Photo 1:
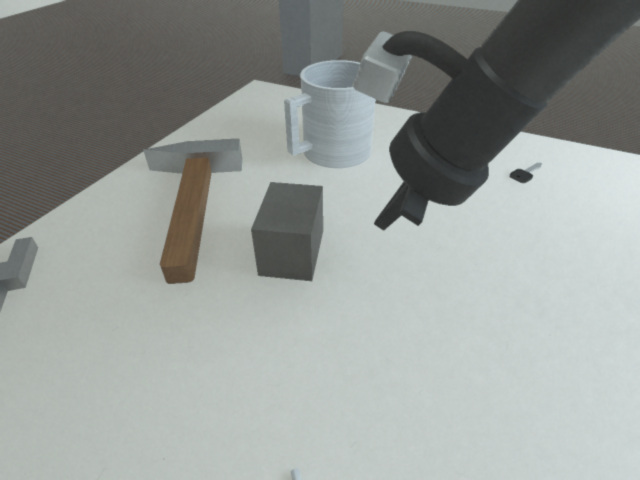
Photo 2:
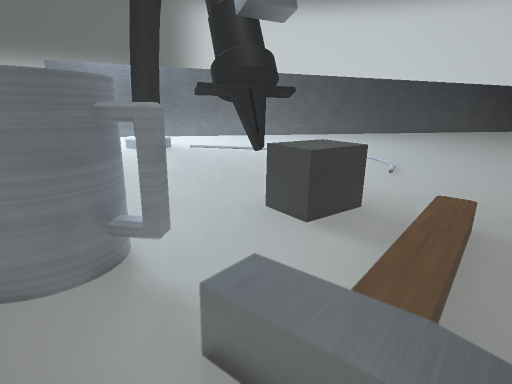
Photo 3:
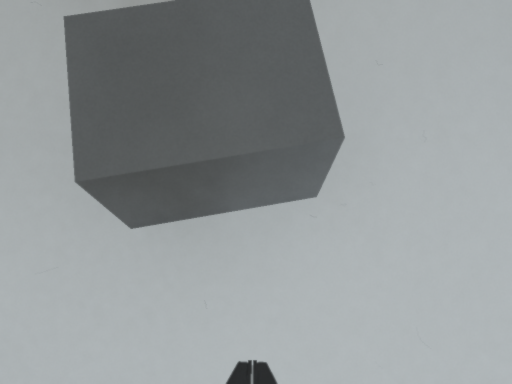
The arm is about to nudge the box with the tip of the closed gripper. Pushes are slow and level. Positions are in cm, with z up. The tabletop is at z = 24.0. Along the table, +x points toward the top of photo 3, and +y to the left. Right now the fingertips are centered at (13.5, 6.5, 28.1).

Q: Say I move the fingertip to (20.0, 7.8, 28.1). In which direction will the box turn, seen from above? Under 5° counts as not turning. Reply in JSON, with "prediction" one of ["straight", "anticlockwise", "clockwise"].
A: {"prediction": "straight"}
